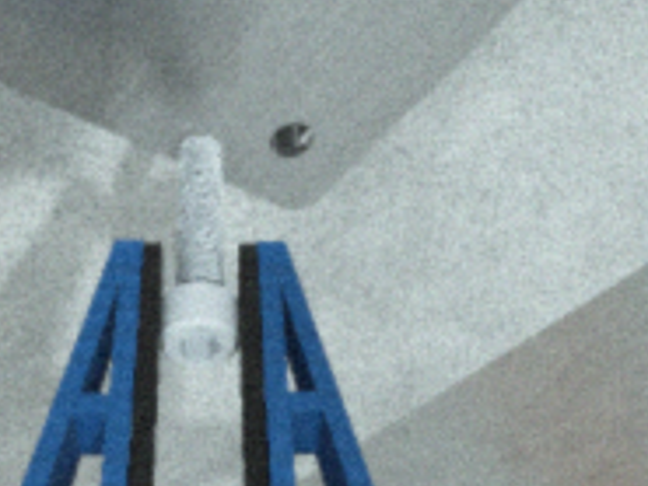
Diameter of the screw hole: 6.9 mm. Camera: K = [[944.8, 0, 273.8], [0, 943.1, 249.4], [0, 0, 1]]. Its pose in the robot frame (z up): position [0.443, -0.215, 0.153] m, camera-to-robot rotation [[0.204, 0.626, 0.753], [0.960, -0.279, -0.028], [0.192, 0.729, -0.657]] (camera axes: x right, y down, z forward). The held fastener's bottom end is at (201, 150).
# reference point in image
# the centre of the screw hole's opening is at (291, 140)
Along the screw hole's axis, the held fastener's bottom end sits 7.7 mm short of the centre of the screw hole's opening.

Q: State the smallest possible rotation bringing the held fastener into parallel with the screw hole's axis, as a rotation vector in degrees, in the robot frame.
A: [-8, 3, 0]

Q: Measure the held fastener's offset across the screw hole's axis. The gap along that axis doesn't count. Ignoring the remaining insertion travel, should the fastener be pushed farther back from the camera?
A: Yes.

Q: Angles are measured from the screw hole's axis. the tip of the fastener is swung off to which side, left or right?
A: right

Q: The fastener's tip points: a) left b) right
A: b

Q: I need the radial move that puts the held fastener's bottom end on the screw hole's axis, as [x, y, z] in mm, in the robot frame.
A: [10.1, 12.7, 0.0]

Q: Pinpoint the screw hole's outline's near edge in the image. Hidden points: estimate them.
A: (288, 124)

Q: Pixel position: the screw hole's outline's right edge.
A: (313, 134)

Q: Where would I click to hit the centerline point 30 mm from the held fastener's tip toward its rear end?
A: (200, 319)

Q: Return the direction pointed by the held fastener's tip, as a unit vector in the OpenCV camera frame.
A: [-0.05, -0.73, 0.68]

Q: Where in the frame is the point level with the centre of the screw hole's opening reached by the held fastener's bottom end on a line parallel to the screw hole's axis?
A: (193, 115)
